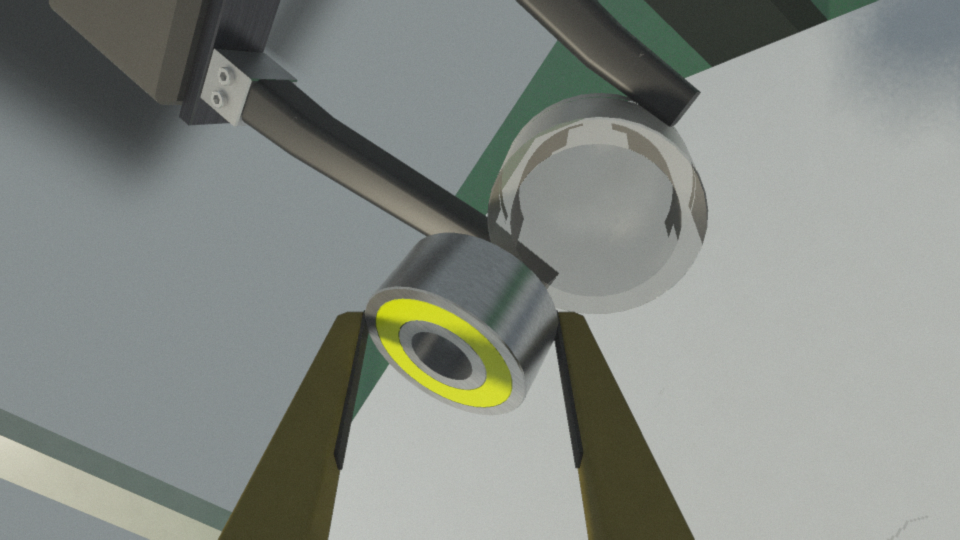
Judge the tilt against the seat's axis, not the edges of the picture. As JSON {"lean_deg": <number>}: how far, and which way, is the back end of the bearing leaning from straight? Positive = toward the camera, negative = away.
{"lean_deg": -16}
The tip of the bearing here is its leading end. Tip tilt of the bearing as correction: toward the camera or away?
As correction, the tip should be tilted 16° away from the camera.
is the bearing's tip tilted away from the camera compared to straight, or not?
no
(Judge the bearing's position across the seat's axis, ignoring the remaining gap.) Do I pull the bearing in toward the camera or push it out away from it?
Pull it in toward the camera, 16.7 mm.
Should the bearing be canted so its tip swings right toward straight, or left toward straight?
Left
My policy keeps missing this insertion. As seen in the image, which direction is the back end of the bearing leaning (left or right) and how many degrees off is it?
Left, 15 degrees
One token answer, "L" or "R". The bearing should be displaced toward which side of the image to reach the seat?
R
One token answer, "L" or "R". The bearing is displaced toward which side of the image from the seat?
L
